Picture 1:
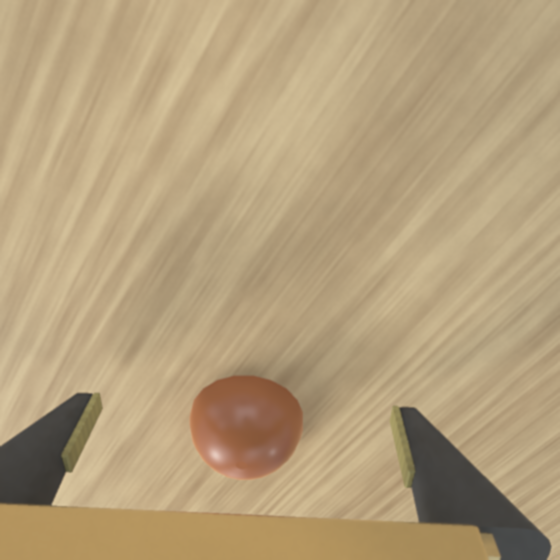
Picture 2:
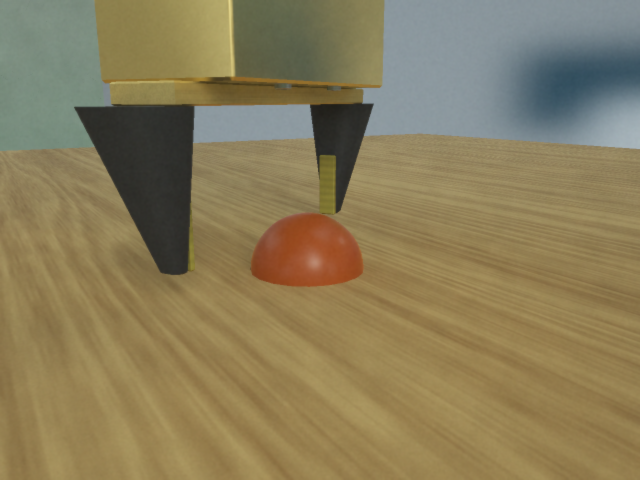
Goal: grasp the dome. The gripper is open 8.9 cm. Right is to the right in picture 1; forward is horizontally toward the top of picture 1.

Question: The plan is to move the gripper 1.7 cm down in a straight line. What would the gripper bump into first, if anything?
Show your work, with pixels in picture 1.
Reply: Path of the gripper's tip: (246, 406) to (250, 371)
Height above the table: 1.0 cm to -0.7 cm
After 1.0 cm, a finger hits the table at (391, 384).
Answer: The table
